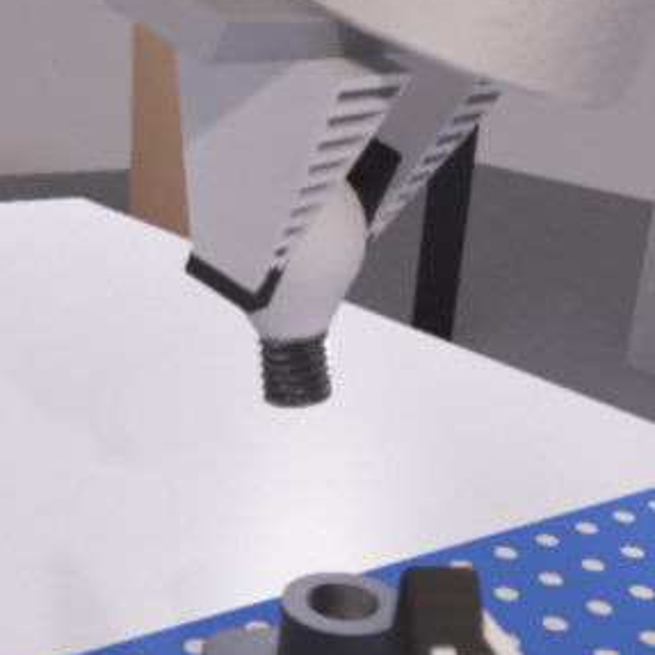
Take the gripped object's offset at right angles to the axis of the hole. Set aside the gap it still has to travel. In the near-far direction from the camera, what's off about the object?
It's too far from the camera.
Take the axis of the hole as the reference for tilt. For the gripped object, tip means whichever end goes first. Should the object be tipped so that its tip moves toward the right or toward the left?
Its tip should move toward the left.
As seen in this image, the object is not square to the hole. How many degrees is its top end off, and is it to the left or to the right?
8 degrees, to the left
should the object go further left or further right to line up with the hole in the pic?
further right
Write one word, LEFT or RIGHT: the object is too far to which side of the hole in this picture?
LEFT
